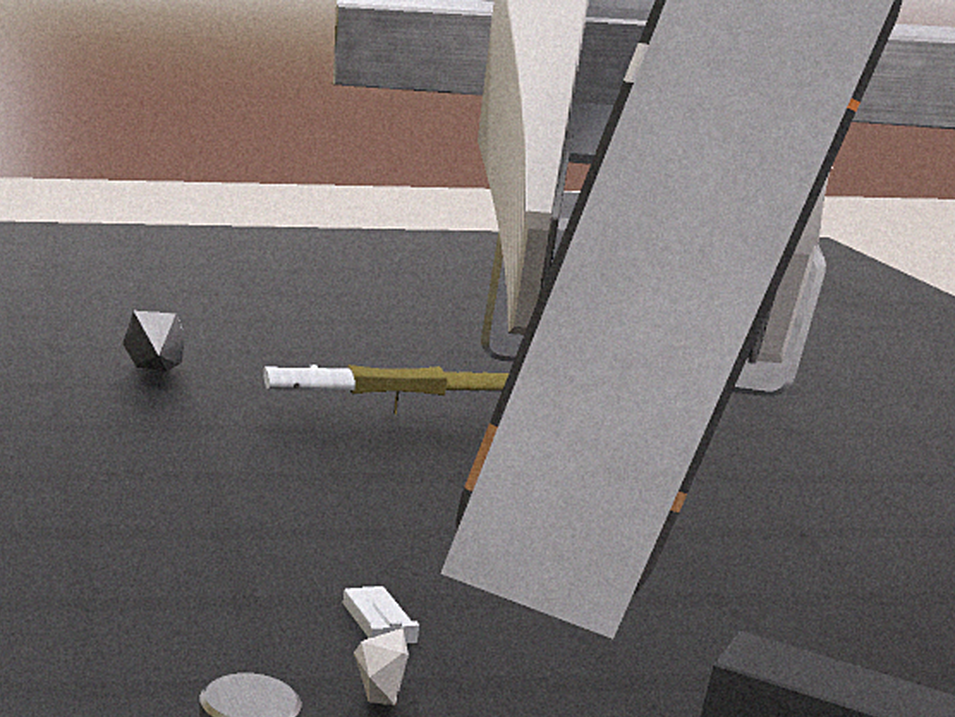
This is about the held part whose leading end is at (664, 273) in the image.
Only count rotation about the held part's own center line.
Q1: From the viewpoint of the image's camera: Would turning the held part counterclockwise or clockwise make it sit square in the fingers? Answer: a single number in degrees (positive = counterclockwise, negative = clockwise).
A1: 12
